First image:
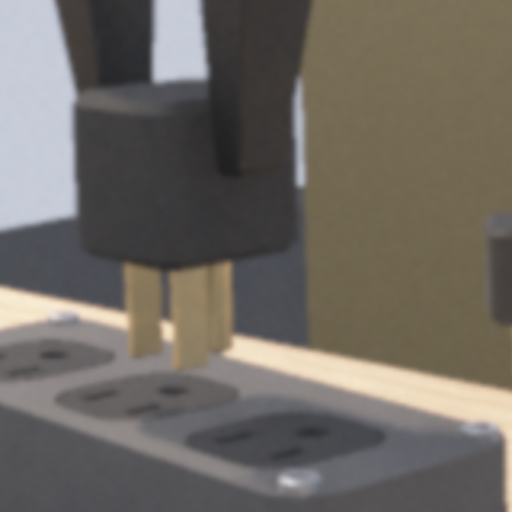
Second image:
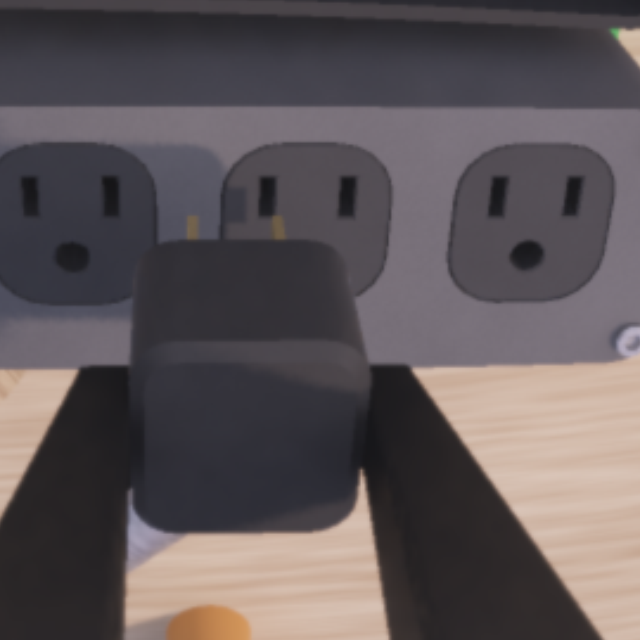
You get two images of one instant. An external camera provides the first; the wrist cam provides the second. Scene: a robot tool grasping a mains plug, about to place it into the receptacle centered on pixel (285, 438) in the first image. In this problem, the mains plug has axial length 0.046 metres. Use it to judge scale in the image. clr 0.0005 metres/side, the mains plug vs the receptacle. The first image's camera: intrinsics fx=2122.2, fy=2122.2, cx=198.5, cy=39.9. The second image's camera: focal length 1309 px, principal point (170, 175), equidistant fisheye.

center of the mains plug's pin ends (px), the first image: (192, 356)
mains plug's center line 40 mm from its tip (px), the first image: (183, 123)
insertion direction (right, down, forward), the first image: [0.04, 1.00, 0.09]
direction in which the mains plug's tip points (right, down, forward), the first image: [0.04, 1.00, 0.09]
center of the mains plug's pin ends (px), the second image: (233, 262)
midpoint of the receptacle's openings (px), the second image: (71, 226)
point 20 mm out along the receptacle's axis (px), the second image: (62, 294)
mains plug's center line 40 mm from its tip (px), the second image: (246, 423)
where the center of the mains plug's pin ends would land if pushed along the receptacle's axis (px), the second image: (231, 233)
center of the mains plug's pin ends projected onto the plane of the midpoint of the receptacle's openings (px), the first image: (194, 407)
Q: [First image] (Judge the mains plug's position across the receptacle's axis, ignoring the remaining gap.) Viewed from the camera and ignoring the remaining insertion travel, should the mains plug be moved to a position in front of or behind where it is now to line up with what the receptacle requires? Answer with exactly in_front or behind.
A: in_front
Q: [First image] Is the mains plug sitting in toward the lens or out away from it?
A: out
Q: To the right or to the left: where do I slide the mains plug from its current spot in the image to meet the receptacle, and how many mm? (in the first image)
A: To the right, 14.9 mm
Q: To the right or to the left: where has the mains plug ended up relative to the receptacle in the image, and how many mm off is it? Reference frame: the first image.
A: To the left, 14.9 mm
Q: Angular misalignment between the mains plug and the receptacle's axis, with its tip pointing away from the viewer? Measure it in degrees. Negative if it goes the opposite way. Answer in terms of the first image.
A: 0
